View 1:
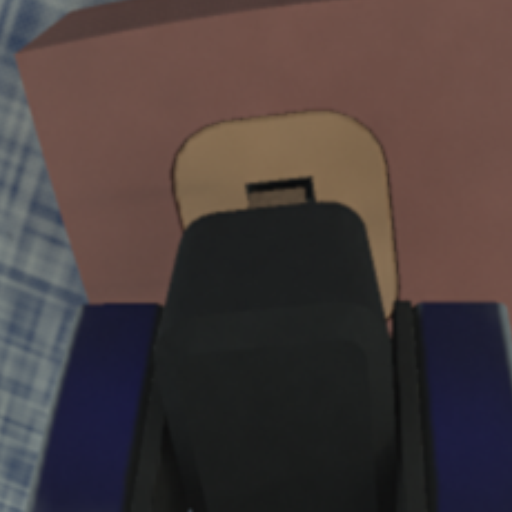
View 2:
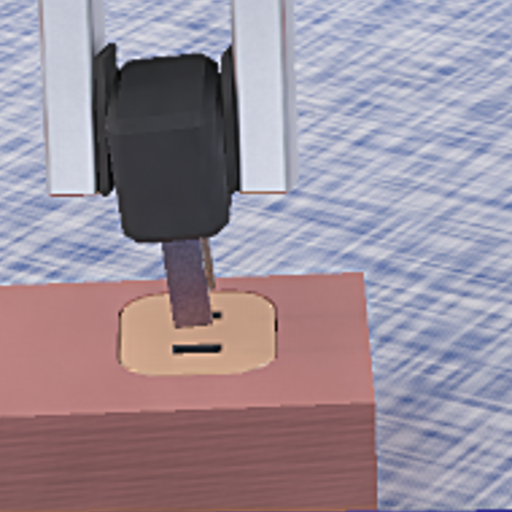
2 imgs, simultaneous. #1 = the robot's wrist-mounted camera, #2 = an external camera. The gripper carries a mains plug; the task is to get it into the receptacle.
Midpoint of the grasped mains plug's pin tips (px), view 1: (283, 245)
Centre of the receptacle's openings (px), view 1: (288, 238)
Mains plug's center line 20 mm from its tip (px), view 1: (284, 334)
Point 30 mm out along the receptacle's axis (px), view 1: (263, 389)
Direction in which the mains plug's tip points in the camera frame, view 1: [-0.06, -0.58, 0.81]
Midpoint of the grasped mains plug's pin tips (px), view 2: (195, 307)
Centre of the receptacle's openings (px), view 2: (197, 332)
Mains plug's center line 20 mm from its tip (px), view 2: (178, 198)
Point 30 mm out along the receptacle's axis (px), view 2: (190, 164)
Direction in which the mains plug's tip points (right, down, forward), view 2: [0.10, 0.89, 0.45]
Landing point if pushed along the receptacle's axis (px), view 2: (197, 337)
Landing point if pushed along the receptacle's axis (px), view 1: (286, 224)

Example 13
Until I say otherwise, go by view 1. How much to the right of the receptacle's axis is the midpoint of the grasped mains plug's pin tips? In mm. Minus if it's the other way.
-0.5

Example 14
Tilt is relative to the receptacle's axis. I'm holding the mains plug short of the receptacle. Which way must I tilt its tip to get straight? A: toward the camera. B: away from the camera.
A

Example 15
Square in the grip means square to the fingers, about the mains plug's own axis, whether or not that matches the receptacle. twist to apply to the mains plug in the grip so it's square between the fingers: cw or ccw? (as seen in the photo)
cw

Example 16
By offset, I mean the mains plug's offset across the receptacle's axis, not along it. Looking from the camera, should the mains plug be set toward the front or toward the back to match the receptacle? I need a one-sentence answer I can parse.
It should be set toward the back.

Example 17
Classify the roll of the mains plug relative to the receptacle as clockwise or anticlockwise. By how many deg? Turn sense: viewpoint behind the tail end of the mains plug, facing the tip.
Clockwise, 3°

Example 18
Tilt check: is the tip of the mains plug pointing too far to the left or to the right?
left

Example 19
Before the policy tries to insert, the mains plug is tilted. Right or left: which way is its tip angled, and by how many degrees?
Left, 5 degrees

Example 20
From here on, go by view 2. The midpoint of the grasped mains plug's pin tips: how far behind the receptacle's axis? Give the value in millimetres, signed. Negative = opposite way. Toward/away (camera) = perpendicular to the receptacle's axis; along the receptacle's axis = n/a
-2.0

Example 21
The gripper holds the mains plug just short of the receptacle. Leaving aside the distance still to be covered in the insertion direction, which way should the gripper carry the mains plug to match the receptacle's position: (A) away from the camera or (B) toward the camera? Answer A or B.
A

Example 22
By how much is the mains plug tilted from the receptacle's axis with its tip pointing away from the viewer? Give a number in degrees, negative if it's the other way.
2

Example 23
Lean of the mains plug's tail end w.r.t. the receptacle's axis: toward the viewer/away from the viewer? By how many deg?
Toward, 2°
